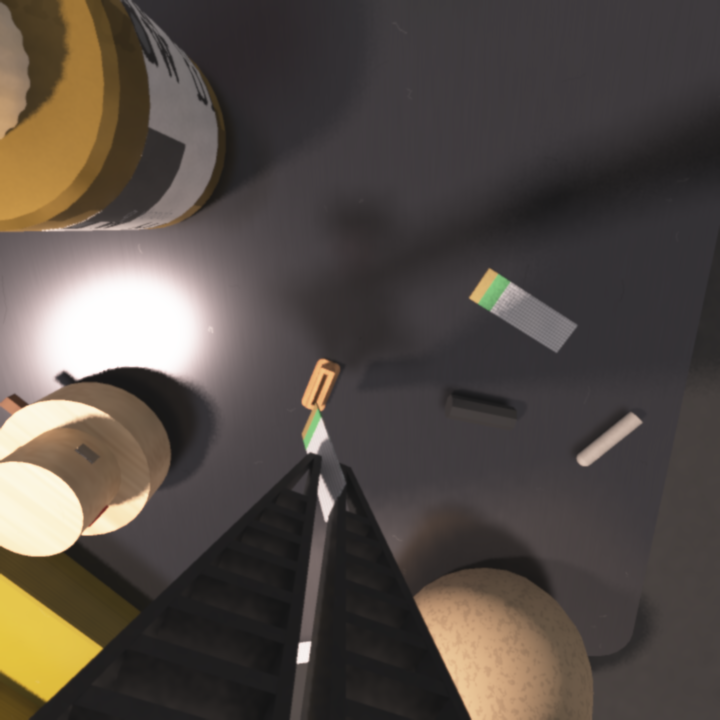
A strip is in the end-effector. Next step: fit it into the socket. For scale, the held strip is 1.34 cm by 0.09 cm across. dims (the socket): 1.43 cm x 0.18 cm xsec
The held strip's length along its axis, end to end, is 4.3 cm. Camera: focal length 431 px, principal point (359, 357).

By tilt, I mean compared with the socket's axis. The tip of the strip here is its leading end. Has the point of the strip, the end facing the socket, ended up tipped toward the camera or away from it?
Toward the camera

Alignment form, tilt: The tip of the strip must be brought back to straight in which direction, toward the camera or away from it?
The tip must be brought back 3° away from the camera.

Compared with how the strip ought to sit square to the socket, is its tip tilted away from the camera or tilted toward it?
Toward it

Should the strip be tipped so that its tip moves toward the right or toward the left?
Its tip should move toward the right.

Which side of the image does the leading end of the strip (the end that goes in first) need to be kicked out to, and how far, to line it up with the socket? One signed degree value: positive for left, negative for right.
-16°

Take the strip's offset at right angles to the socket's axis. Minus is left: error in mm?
-1.0 mm

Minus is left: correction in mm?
1.0 mm

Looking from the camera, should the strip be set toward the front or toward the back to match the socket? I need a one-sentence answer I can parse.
It should be set toward the front.

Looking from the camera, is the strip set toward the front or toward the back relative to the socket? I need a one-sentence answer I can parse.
It is set toward the back.
